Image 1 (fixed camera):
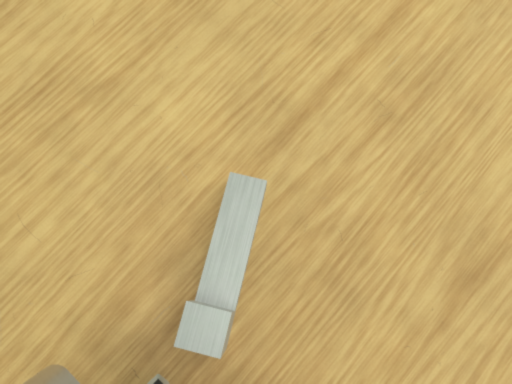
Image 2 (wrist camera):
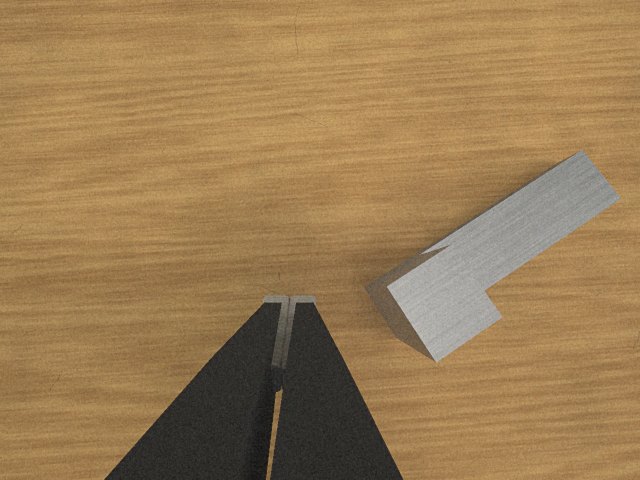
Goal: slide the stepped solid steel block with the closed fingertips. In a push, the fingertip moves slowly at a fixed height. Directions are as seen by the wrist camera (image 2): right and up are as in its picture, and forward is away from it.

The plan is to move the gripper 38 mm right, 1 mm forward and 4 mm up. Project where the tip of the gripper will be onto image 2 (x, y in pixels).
(390, 295)

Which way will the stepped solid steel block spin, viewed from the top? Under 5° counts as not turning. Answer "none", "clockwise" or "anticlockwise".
none
